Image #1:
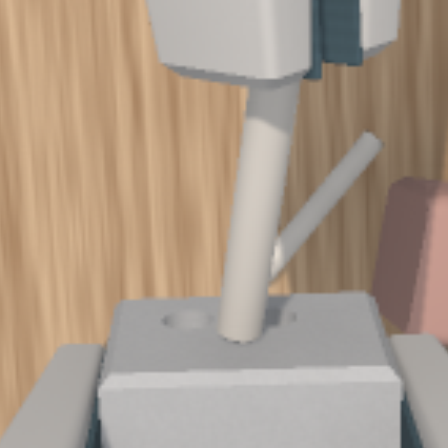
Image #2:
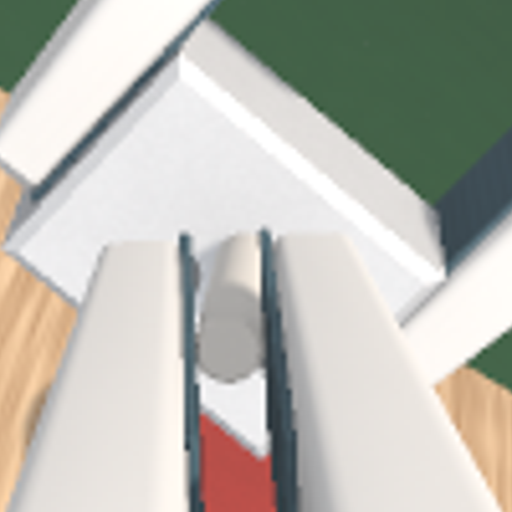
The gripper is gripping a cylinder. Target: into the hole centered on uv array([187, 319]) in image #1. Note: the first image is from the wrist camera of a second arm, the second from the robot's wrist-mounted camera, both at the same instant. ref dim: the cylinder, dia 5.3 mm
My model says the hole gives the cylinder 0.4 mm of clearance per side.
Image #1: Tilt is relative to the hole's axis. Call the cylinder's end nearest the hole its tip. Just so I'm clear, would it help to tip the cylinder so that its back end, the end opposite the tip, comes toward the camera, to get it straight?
No
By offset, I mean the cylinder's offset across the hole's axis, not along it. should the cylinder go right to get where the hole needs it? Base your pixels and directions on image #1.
no
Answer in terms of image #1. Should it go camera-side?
No.
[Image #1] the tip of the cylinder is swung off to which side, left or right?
left
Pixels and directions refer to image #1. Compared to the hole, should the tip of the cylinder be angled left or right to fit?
Right.
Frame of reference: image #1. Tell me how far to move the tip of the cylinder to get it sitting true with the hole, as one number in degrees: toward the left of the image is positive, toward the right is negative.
-8°
